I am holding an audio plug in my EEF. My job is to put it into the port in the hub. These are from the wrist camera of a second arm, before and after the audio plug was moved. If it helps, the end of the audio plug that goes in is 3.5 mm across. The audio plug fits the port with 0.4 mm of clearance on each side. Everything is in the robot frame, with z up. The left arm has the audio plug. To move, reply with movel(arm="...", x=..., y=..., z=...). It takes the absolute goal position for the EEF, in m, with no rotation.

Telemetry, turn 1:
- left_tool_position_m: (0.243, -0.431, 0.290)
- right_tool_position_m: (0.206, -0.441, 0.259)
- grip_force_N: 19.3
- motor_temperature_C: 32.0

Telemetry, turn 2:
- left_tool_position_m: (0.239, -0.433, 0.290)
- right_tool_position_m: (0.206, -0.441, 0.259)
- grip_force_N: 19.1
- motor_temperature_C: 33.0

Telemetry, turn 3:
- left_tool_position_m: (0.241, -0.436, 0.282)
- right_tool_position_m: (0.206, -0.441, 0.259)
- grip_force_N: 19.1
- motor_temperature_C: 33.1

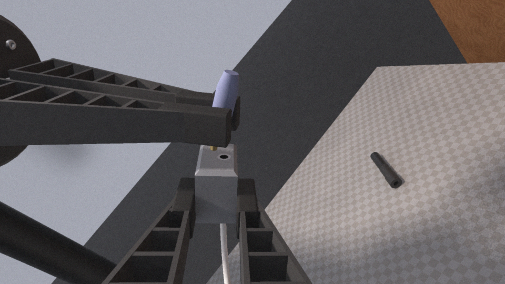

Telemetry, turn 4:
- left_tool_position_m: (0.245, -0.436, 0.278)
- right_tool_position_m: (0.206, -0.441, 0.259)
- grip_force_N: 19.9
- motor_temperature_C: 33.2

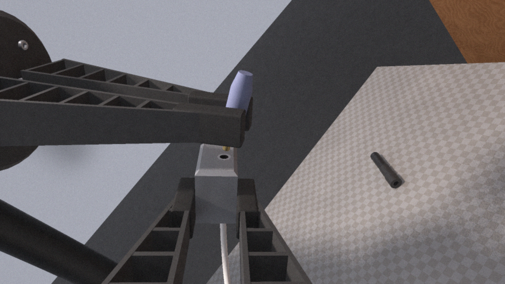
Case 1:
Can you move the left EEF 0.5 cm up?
movel(arm="left", x=0.245, y=-0.436, z=0.283)
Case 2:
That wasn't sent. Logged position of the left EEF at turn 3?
(0.241, -0.436, 0.282)
